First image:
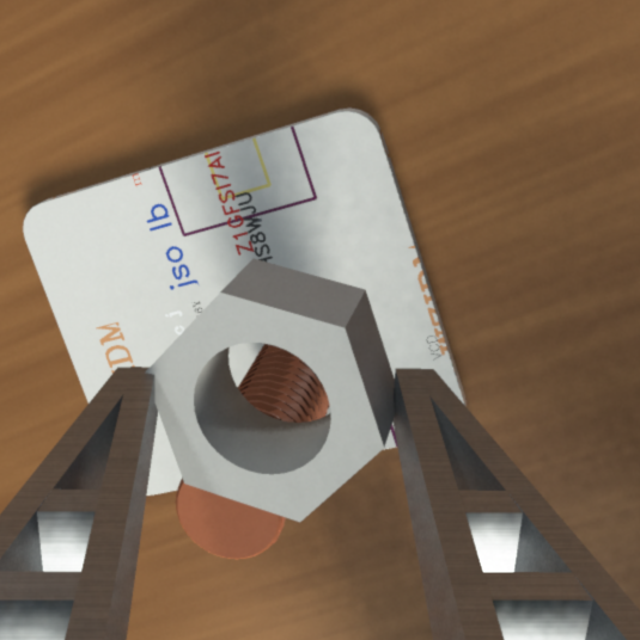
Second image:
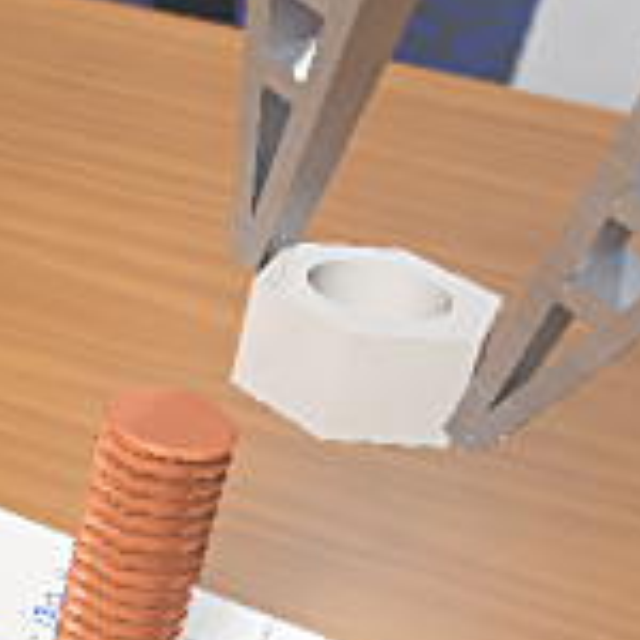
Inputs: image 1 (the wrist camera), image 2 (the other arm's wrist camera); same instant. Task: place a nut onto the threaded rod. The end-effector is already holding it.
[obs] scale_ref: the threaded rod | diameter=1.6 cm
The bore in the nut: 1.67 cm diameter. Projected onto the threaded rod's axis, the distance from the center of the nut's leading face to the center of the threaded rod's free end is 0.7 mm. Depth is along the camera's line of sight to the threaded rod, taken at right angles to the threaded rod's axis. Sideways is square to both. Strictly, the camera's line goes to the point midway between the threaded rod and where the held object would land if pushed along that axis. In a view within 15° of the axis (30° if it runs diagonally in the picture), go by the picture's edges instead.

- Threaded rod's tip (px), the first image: (227, 511)
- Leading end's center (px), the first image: (289, 363)
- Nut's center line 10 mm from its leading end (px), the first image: (269, 396)
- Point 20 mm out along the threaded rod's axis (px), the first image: (181, 603)
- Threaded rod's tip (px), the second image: (171, 416)
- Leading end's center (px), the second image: (350, 392)
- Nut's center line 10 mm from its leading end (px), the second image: (371, 317)
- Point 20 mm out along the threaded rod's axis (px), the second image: (210, 257)
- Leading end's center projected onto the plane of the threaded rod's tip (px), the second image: (349, 397)
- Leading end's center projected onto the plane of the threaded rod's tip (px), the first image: (290, 361)
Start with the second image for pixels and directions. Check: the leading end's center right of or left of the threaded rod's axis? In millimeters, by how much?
Right, 19.0 mm
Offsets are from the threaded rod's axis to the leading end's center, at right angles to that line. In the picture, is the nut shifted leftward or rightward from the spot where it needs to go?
It's shifted rightward.
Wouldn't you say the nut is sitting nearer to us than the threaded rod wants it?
No
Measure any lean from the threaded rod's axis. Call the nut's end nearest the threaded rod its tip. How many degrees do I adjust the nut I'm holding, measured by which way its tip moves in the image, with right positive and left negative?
-1.9°
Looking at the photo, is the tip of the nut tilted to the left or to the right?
To the right.
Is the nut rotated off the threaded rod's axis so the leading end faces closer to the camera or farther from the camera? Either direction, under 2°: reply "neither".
neither
